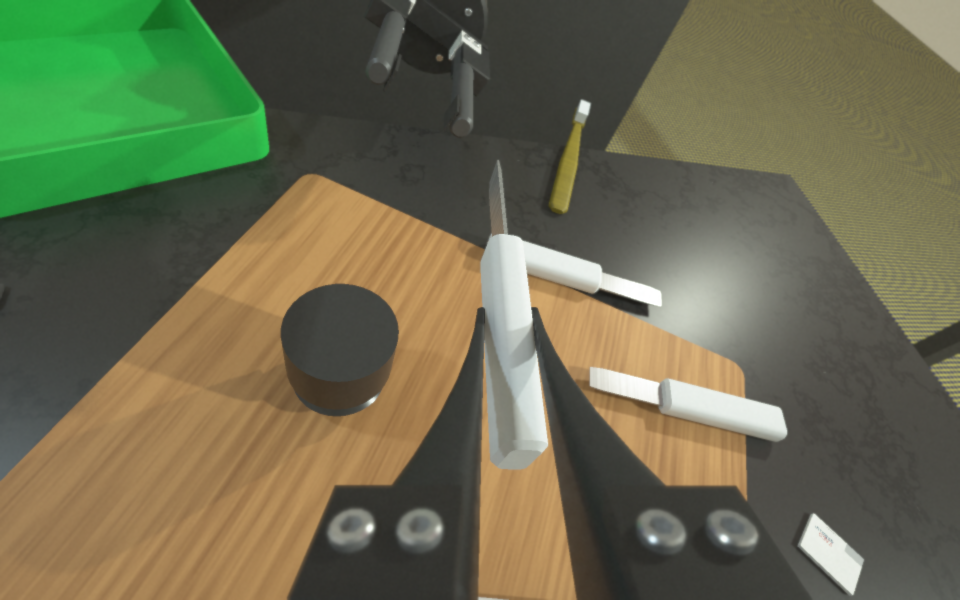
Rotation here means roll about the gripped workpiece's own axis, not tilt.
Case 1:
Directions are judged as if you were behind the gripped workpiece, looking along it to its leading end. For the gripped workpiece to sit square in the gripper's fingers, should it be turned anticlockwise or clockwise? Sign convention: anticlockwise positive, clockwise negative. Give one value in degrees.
+16
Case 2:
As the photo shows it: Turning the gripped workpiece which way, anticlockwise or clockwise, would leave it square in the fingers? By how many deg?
16 deg anticlockwise
